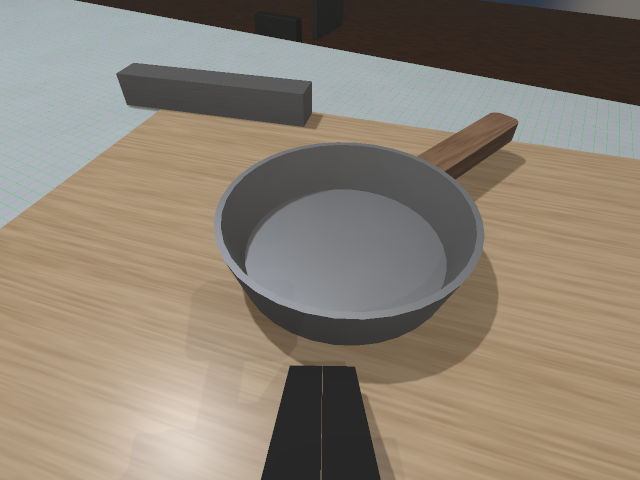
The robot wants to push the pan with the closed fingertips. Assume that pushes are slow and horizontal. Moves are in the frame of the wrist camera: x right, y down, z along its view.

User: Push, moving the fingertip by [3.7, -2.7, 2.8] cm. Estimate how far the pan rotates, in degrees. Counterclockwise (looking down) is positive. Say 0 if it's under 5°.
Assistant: 14

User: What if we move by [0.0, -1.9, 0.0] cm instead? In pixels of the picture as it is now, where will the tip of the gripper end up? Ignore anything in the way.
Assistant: [322, 341]
